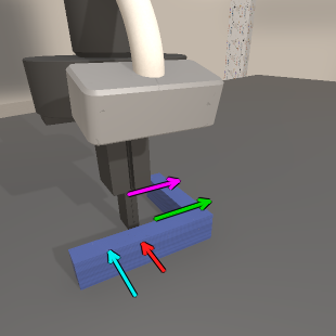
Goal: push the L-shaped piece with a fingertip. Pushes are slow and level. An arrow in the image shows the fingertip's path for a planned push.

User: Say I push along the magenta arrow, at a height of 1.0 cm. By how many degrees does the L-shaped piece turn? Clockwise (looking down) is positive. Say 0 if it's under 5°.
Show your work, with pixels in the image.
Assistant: The push goes from (129, 194) to (177, 181).
In the image, it goes mostly right.
The center of mass is at (158, 223).
The push's line passes above the center of mass.
Pushing right, above the center of mass, turns it clockwise.
Answer: 29
